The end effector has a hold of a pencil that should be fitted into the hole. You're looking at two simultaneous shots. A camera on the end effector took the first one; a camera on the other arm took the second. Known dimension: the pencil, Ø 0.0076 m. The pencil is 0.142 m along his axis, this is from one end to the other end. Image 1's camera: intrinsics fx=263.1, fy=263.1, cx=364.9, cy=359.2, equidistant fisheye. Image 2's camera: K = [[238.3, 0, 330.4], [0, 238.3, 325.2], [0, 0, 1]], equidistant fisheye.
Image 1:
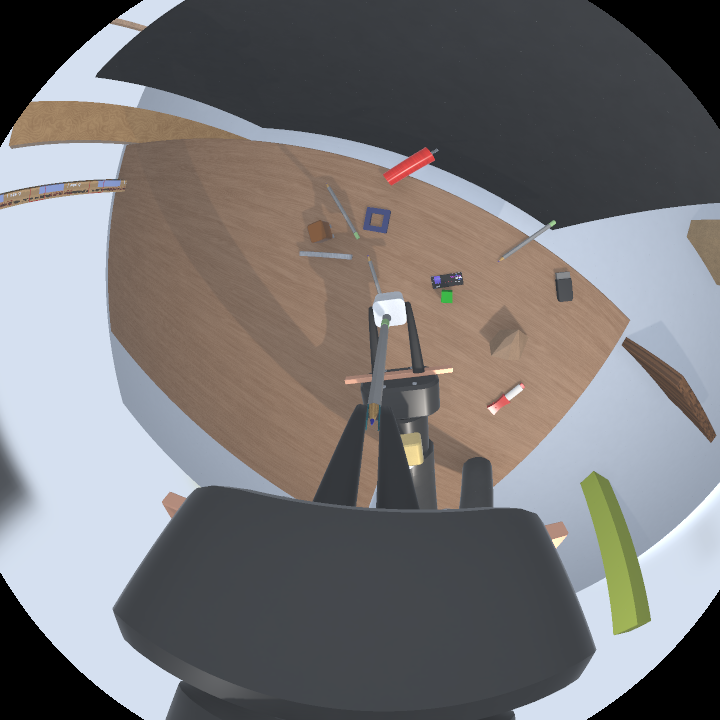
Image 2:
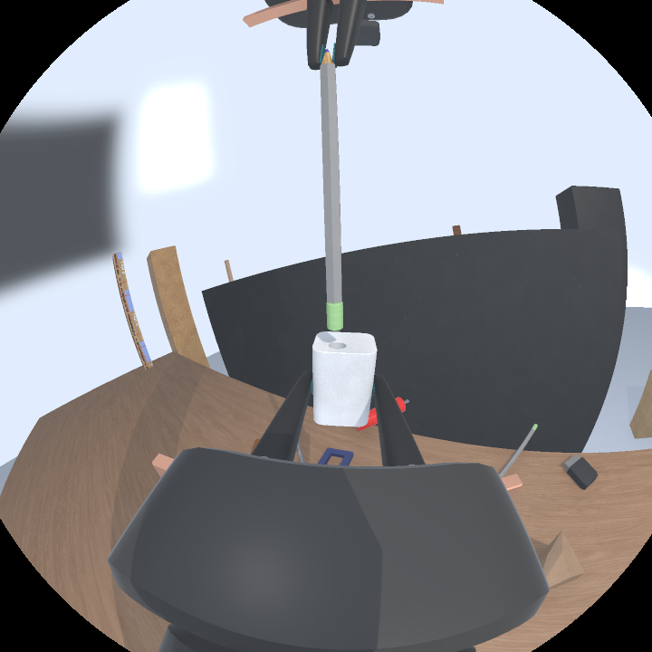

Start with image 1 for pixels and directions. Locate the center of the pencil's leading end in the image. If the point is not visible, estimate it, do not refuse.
(385, 322)
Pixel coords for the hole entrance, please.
(386, 318)
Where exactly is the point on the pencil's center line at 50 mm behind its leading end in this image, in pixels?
(382, 344)
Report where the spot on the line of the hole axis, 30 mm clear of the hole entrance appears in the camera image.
(386, 326)
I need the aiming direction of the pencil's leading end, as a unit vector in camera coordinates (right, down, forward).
[0.11, -0.48, 0.87]
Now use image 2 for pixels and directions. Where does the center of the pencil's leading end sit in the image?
(335, 328)
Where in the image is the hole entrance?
(337, 345)
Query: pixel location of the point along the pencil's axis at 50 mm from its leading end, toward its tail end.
(332, 220)
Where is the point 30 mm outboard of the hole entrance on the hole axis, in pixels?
(339, 285)
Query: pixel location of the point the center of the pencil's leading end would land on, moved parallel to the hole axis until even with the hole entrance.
(334, 345)
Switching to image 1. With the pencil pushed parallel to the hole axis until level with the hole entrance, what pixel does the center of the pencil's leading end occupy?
(385, 319)
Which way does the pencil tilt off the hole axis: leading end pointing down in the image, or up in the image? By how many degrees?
up, 5 degrees
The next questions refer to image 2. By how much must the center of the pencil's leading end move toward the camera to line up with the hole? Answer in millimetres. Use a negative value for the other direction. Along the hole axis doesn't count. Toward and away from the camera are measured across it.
-1.2
